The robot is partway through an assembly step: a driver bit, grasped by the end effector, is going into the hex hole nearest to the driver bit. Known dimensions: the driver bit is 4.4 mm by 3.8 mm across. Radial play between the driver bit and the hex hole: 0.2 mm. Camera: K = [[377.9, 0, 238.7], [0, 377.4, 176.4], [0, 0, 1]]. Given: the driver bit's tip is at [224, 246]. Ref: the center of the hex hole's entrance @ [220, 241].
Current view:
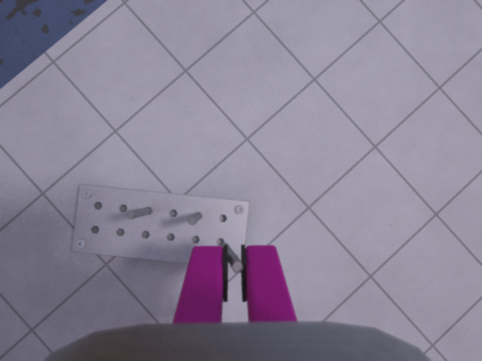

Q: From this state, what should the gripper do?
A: Tilt the driver bit's back end 5.1° to the left, pivoting on its tip. Twist it 6.4° clockwise, as seen from its back end. Move the driver bit 2.2 mm to the left and 3.0 mm toward the bottom of the picture. Then slide it straight in.
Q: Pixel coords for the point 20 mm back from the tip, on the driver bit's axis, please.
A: [229, 253]
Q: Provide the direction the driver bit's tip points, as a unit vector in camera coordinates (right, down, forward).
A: [-0.13, 0.04, 0.99]
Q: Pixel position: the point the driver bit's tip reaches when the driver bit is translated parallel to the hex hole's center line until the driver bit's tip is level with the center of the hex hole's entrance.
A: [224, 236]
